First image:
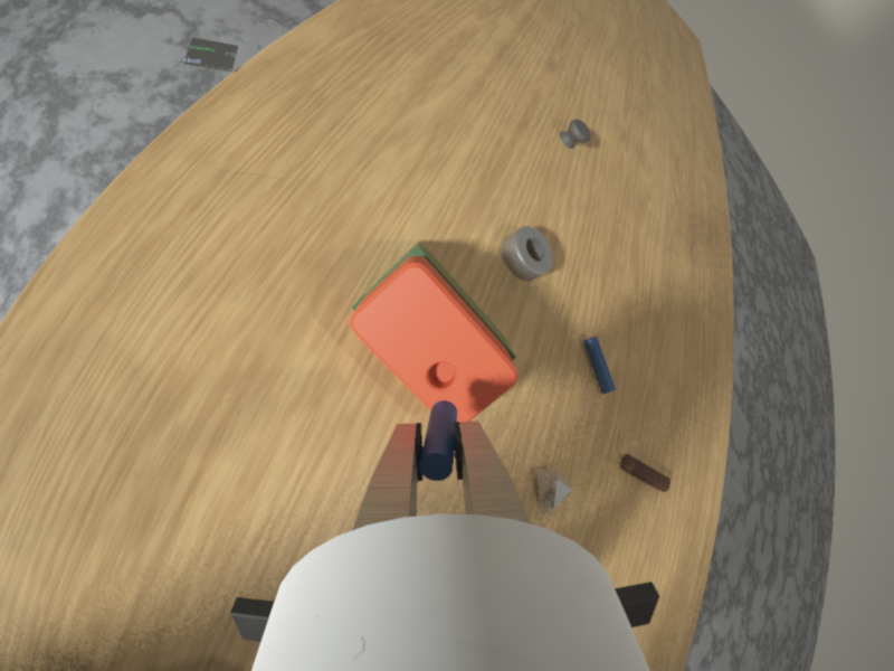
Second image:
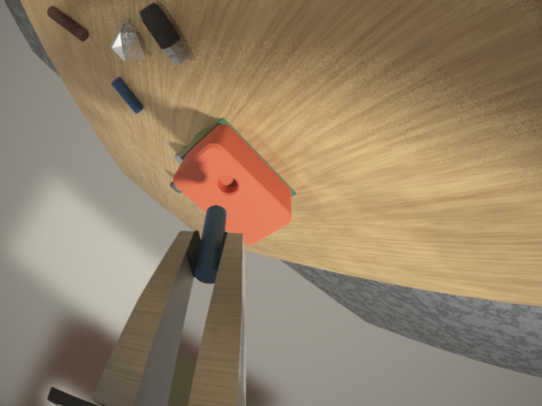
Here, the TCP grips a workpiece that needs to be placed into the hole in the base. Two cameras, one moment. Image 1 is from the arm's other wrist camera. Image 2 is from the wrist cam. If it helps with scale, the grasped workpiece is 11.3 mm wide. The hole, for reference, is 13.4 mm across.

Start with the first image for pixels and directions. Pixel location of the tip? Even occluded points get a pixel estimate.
(444, 412)
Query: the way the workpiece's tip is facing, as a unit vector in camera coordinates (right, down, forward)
[0.06, -0.28, 0.96]
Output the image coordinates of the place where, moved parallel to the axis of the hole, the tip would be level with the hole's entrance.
(442, 383)
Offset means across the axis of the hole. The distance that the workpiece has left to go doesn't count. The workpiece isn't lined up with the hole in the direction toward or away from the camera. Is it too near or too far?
Too far
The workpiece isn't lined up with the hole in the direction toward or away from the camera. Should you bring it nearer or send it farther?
Nearer
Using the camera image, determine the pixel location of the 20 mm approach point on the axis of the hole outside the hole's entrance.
(442, 392)
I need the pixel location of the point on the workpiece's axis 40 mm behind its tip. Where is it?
(436, 462)
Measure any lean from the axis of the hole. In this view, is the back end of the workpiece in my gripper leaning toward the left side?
Yes
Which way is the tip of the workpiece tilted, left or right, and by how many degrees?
Right, 5 degrees
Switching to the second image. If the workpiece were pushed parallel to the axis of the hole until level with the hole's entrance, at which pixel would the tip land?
(226, 180)
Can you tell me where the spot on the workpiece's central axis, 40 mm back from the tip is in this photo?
(208, 271)
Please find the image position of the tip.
(216, 213)
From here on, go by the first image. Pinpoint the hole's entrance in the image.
(441, 376)
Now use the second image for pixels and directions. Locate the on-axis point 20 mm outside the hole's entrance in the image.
(221, 205)
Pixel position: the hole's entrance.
(227, 185)
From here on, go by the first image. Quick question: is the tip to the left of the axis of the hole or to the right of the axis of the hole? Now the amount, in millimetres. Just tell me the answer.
0 mm
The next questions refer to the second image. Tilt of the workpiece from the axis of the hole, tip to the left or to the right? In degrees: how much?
left, 5 deg
